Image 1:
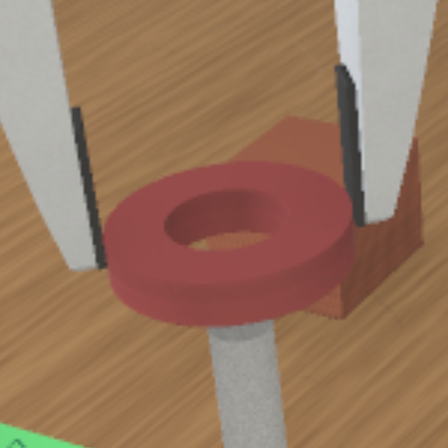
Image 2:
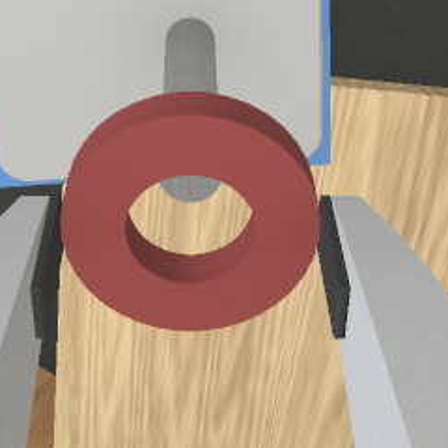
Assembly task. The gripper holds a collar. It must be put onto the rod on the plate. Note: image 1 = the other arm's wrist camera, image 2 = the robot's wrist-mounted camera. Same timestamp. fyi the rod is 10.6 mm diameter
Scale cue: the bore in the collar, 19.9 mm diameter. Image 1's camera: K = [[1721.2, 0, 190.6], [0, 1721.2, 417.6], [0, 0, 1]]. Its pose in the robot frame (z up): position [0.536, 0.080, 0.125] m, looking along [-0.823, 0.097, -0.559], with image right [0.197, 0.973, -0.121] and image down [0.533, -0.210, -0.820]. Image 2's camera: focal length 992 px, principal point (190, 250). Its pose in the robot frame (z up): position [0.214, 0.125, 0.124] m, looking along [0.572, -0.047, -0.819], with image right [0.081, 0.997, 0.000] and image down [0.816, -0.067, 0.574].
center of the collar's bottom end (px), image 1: (232, 262)
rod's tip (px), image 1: (240, 324)
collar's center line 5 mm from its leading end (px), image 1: (228, 234)
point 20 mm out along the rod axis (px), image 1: (226, 215)
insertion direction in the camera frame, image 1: [0.12, 0.82, 0.56]
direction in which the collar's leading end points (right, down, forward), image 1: [0.12, 0.82, 0.56]
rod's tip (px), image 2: (190, 175)
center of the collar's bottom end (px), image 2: (190, 203)
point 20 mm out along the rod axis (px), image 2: (190, 243)
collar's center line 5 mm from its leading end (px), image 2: (190, 221)
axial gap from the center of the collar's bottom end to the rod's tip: 10.8 mm
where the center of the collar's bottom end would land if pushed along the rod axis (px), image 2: (190, 168)
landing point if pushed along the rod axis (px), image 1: (239, 320)

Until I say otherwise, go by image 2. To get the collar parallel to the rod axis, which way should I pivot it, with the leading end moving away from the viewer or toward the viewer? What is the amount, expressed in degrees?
0°

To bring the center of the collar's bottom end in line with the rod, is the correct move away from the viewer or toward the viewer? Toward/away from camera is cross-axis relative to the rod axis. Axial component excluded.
away

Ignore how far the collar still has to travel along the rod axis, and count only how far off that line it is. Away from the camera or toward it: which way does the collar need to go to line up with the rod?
away

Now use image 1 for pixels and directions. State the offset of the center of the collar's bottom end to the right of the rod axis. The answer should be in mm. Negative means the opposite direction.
-0.1
